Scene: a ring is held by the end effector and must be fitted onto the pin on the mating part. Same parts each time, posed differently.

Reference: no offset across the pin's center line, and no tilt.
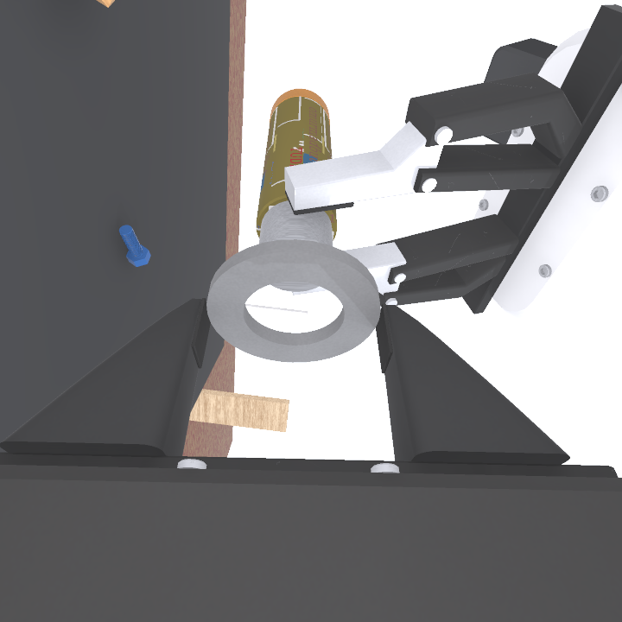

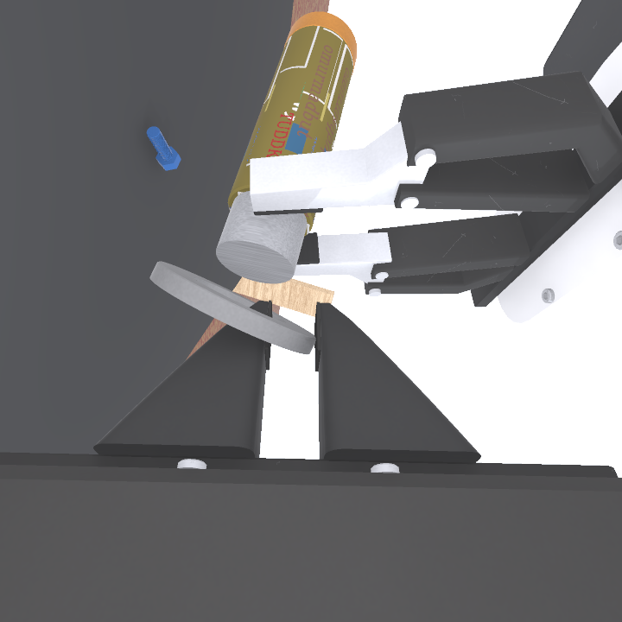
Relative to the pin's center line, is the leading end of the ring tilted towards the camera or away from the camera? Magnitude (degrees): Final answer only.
towards, 25°
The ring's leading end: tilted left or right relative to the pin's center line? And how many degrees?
right, 9°
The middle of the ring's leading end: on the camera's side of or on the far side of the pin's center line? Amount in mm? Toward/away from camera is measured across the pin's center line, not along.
camera's side, 2.6 mm
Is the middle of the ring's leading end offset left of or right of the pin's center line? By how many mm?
left, 0.7 mm
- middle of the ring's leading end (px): (241, 299)
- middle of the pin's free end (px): (255, 263)
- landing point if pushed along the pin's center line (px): (253, 259)
